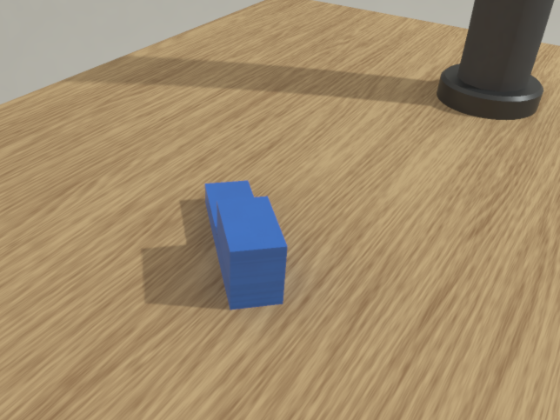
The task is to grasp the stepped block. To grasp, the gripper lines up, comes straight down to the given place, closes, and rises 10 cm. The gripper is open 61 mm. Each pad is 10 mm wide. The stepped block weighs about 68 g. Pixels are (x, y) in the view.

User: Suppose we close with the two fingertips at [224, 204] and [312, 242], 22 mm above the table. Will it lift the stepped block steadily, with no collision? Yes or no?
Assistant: No
